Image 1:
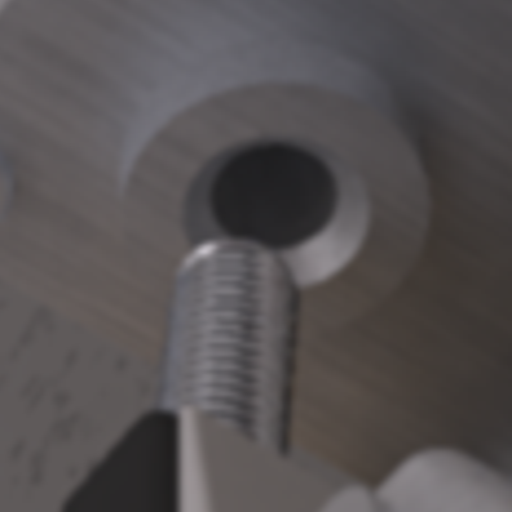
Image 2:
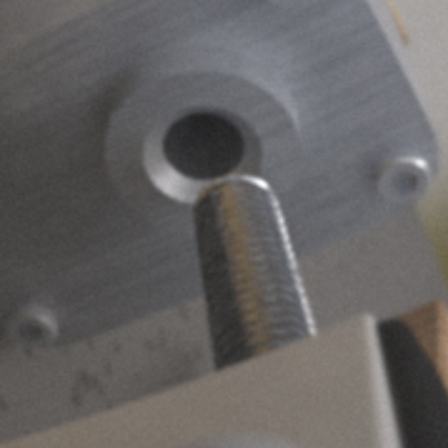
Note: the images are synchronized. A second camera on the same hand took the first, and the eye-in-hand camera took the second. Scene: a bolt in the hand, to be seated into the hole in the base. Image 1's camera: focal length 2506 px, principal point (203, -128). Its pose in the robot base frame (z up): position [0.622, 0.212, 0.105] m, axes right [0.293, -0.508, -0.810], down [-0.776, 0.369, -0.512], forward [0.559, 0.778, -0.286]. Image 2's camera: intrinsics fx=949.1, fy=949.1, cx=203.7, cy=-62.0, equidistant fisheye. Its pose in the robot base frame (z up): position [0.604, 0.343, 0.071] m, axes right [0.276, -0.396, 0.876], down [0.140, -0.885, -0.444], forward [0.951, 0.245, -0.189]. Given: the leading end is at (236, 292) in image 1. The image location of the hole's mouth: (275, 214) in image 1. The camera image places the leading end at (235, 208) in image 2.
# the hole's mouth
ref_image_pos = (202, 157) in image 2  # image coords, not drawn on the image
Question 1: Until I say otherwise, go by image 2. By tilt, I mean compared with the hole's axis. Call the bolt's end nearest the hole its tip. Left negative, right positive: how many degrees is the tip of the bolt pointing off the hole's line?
-6°
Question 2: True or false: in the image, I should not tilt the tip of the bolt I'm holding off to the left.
True
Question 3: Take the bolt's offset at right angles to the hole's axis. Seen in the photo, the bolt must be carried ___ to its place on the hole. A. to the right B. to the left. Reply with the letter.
B
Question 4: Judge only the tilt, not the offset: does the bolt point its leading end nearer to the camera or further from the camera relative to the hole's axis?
Further
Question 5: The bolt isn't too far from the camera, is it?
No, it isn't.
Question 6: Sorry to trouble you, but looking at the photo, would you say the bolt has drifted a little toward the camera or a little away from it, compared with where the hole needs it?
toward
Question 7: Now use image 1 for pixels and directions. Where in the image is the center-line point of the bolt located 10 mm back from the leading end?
(224, 387)
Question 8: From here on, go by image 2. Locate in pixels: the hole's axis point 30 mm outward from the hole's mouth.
(193, 368)
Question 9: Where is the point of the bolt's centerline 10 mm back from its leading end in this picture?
(248, 273)
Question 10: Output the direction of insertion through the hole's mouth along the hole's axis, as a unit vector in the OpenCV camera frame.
[0.02, -0.35, 0.94]
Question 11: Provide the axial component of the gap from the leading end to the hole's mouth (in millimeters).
11.3
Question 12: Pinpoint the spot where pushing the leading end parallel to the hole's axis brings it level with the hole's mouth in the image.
(234, 143)
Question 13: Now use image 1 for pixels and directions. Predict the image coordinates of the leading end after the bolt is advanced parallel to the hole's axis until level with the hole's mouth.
(230, 186)
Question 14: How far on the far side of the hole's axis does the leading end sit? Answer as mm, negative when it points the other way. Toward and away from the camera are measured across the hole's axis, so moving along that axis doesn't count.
-2.4
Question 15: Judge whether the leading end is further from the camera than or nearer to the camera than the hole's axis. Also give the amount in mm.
2.4 mm nearer
